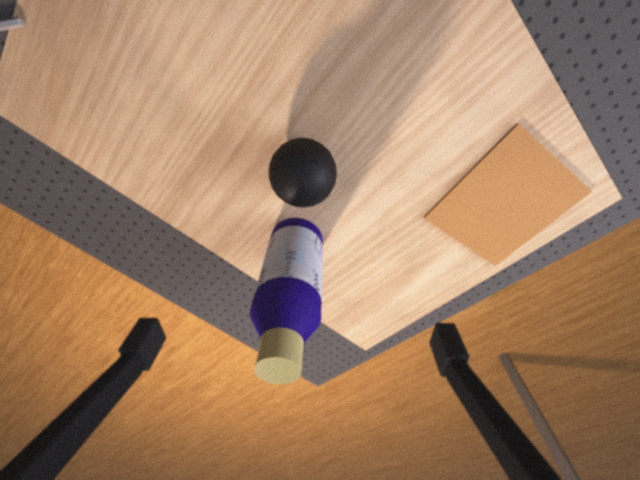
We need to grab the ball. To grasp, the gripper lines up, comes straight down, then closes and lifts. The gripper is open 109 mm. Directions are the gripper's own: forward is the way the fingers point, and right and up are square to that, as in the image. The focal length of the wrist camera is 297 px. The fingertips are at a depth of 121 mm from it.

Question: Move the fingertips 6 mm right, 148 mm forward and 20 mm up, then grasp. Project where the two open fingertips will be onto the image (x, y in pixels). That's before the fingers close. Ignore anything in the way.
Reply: (248, 159) and (388, 161)

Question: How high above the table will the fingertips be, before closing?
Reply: 16 mm

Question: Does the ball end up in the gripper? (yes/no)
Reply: yes
